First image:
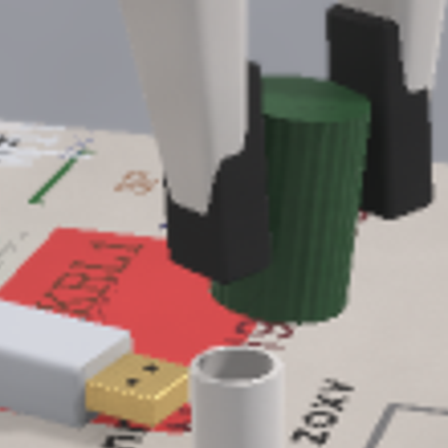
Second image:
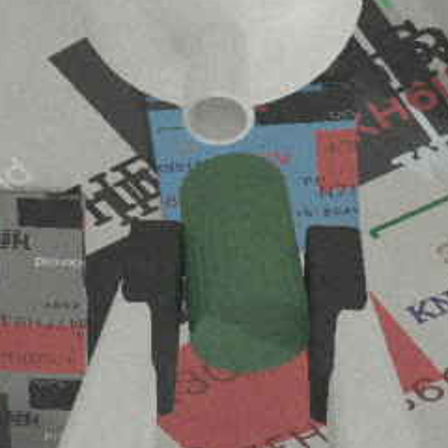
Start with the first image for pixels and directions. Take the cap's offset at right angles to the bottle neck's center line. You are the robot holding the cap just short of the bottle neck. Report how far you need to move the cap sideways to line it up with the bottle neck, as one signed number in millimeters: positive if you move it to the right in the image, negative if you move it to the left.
-4.6 mm

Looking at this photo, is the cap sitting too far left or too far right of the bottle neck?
It's sitting too far right.

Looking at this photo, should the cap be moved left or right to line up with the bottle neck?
It should be moved left.

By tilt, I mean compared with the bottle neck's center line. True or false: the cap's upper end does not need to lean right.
true

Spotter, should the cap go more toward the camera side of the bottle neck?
No

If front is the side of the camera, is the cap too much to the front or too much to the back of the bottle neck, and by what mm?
Too much to the front, 2.2 mm.

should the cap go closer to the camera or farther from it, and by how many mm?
farther from the camera, 2.2 mm
